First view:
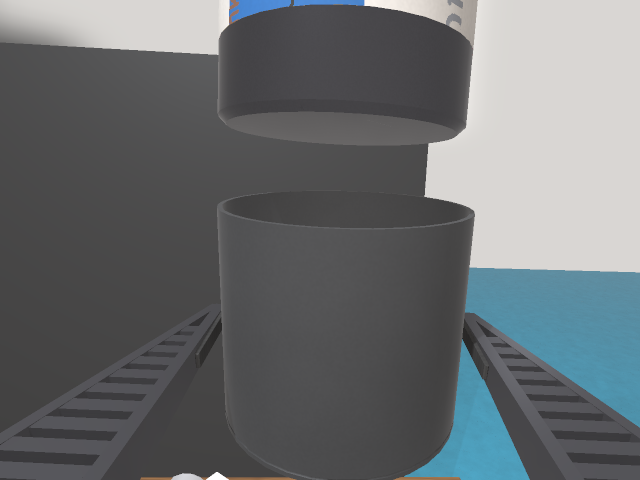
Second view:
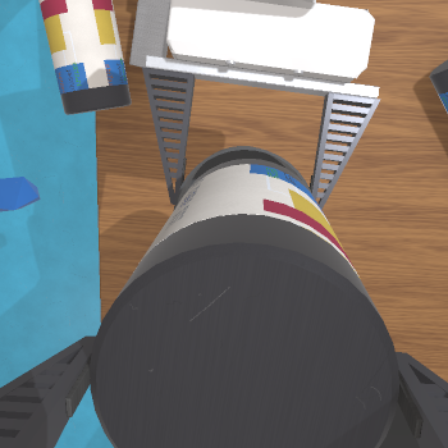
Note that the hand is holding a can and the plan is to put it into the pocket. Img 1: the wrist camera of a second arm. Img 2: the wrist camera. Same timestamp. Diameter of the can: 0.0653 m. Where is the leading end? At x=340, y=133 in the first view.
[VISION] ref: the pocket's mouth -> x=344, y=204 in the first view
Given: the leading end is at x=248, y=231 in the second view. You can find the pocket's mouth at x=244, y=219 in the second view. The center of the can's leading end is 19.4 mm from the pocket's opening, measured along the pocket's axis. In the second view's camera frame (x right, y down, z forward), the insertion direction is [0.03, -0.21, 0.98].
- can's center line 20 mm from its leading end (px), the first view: x=344, y=56
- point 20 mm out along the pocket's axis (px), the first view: x=346, y=130
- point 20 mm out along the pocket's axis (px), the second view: x=245, y=226
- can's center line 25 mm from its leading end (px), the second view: x=247, y=247
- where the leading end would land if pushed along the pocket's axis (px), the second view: x=246, y=224
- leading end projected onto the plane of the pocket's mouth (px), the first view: x=339, y=203
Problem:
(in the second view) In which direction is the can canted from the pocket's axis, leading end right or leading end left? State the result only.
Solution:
right
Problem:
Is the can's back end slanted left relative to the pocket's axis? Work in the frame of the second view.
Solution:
yes
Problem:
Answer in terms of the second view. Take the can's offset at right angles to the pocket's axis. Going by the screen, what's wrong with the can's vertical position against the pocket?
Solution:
It's low
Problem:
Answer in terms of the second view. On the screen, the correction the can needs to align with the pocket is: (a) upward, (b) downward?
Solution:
(a) upward
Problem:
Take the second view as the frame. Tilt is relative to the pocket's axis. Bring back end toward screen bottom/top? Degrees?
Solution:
Toward screen top, 5°
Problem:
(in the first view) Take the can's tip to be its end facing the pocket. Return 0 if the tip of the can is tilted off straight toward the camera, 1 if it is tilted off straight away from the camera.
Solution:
0
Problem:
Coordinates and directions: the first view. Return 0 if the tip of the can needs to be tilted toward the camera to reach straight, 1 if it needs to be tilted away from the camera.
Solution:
1
